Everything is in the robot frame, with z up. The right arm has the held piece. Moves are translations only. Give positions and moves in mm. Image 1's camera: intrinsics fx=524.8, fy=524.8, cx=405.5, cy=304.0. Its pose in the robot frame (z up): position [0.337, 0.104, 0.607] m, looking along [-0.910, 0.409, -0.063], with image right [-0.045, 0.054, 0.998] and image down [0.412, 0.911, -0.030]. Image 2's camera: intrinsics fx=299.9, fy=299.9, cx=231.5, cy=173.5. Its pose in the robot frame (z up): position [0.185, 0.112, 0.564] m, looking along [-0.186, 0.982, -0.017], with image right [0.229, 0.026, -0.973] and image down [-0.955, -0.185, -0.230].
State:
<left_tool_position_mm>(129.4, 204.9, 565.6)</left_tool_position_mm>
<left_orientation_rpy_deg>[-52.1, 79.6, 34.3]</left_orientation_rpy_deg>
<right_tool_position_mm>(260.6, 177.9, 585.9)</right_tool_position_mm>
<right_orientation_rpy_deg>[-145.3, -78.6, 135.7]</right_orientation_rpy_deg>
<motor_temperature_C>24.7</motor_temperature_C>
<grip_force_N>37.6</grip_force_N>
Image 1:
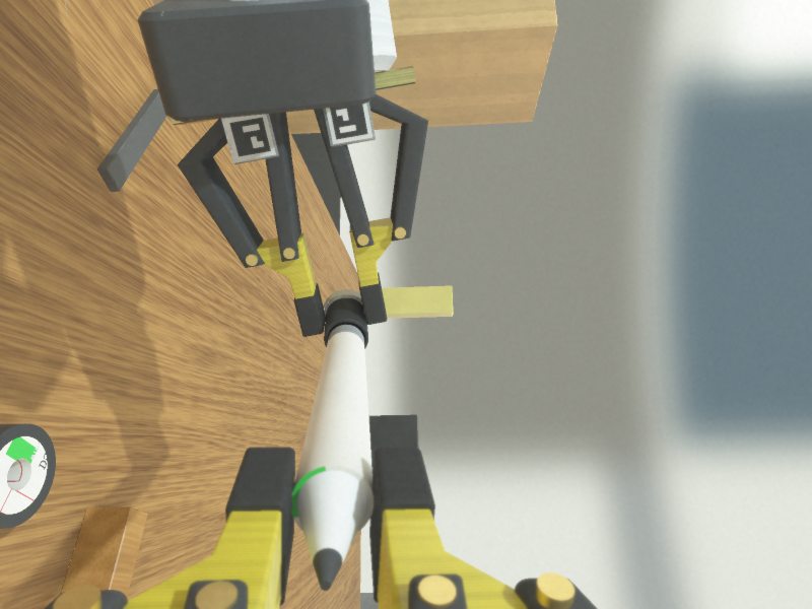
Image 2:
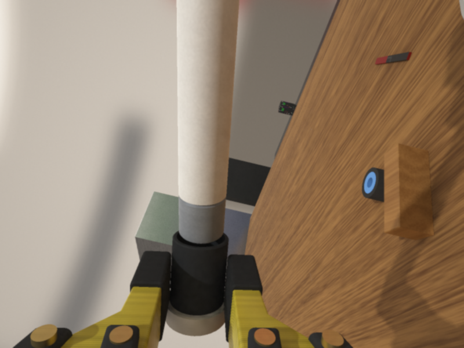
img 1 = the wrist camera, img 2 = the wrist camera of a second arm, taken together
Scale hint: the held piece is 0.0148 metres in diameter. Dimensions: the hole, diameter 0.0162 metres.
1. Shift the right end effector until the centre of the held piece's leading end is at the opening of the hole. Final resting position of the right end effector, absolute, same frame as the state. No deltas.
(258.9, 177.8, 585.7)

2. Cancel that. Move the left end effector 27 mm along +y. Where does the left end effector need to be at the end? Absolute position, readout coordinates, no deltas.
(129.4, 231.9, 565.6)
